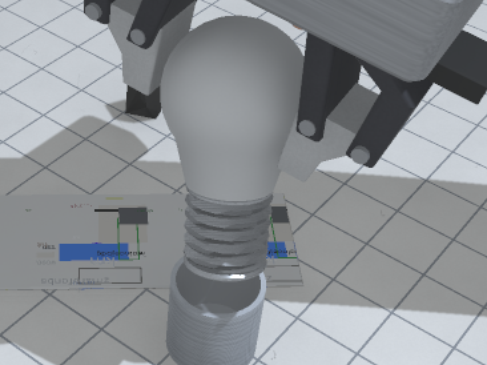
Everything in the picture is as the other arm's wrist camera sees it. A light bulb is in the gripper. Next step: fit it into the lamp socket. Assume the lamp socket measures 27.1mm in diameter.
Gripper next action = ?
Swing the light bulb's top 3 degrees right and 19 degrees towards the camera, pivoting on its lower end. Move the light bulb 1.3 mm left and 5.4 mm away from the camera. Then guide it straight in.
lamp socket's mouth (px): (218, 281)
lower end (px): (224, 263)
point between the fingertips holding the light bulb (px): (227, 114)
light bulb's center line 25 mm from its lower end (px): (229, 186)
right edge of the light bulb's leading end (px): (263, 266)
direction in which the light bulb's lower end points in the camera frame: [-0.03, 0.92, 0.40]
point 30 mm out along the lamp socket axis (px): (226, 212)
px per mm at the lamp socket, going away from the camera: 2.3
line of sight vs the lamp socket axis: 43 degrees
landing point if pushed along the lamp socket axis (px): (220, 294)
